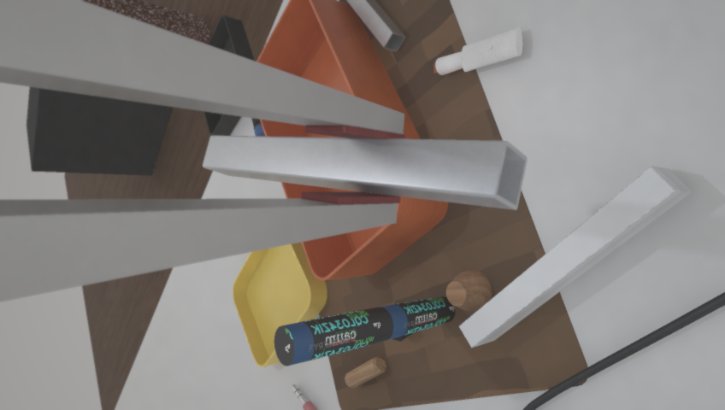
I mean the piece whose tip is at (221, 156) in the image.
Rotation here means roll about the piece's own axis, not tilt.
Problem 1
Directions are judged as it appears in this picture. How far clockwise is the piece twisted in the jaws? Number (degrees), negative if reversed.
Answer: +14
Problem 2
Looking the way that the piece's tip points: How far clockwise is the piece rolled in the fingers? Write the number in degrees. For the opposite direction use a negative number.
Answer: +14
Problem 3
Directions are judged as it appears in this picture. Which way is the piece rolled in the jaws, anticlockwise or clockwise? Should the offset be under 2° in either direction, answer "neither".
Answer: clockwise
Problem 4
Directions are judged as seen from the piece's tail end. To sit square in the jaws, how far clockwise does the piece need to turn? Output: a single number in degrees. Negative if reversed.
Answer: -14
